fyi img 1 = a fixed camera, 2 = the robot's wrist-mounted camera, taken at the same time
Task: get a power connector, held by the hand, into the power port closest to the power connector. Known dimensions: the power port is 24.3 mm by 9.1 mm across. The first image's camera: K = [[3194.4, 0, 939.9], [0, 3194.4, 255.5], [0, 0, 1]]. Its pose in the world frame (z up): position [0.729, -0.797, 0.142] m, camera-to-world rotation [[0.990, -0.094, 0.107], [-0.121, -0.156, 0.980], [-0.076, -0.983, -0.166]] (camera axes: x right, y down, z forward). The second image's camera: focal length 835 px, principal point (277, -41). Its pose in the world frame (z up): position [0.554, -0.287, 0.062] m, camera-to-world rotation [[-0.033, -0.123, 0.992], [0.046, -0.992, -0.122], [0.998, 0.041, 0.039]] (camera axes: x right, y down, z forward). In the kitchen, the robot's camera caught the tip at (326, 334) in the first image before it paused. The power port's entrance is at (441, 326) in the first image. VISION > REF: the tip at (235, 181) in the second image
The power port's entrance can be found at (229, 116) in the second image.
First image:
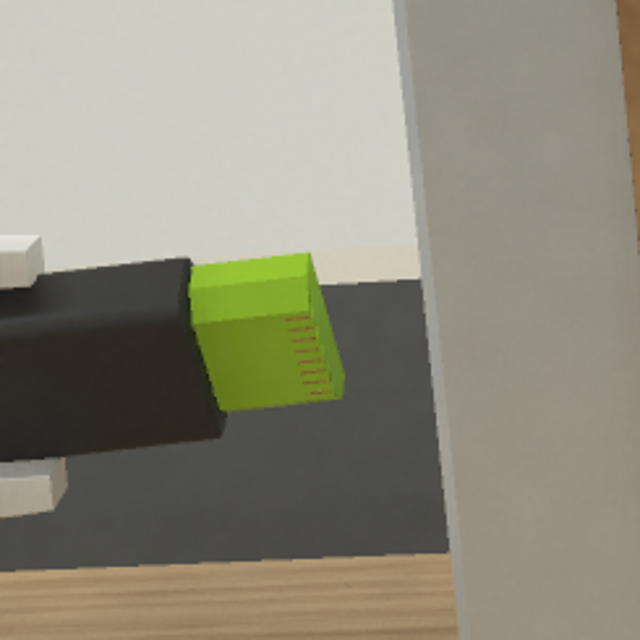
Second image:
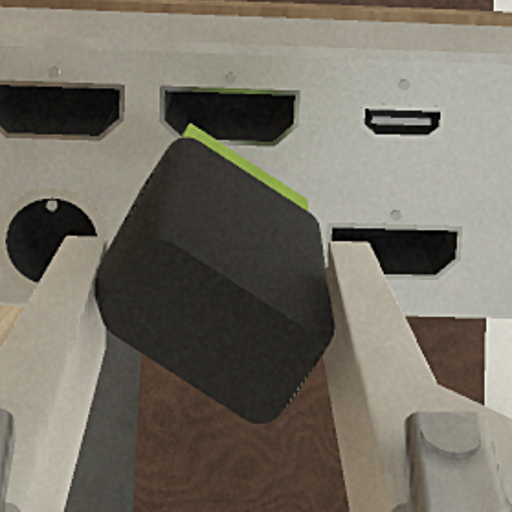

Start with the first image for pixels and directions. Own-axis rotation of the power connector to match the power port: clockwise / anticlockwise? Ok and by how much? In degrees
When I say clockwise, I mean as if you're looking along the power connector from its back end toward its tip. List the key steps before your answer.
Across its tip, its midline runs from (308, 271) to (343, 394)
Matched to the power port, that would run from (313, 252) to (338, 414)
So it's rolled about 30° clockwise
Final answer: 30 deg anticlockwise
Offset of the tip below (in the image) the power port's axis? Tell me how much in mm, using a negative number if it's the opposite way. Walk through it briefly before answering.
Tip at (326, 334), power port at (441, 326)
Gap along the axis ≈ 15.9 mm
Pushed straight in, it lands at (438, 323)
Its miss has a component of 3.7 px toward the top of the picture
Scale that way ≈ 6.95 px/mm
Offset = 3.7 / 6.95 = 0.5 mm
Final answer: -0.5
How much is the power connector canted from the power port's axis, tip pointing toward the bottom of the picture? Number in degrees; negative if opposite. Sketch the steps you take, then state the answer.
Tip at (326, 334)
30 mm back along its center line: (116, 358)
If it were straight, that would be at (111, 354)
The difference has a component of 4.3 px toward the bottom of the picture
At about 7.05 px/mm, that's 4.3 / 7.05 = 0.6 mm
Its back end leans asin(0.6 / 30) = 1° that way, so its tip points toward the top of the picture
Final answer: -1
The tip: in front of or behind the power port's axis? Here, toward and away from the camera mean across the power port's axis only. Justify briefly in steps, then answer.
The first image: tip at (326, 334), power port at (441, 326)
The second image: tip at (235, 181), power port at (229, 116)
Let g be the gap along the axis, d the offset away from the first image's camera, and s the offset downward in the first image
s ≈ -0.5 mm
In the first image it looks 16.2 mm out along the axis: 1.0 g - 0.05 d = 16.2
In the second image it looks 10.7 mm out along the axis: 0.3 g - 0.93 d + 0.2 s = 10.7
Solving: g = 15.9 mm, d = -6.5 mm
Final answer: in front
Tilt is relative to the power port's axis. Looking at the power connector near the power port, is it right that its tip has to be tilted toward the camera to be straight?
No
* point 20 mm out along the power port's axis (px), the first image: (301, 340)
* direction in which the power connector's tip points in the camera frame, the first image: [0.99, -0.12, 0.00]
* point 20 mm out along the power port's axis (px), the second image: (226, 154)
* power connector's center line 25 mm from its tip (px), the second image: (226, 233)
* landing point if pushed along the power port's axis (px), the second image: (236, 148)
